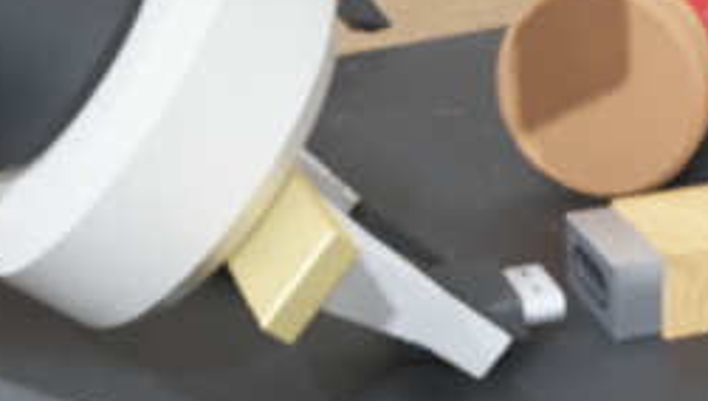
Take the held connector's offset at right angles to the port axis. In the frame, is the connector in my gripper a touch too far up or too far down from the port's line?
down
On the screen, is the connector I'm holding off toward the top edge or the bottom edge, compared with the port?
bottom
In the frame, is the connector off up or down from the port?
down
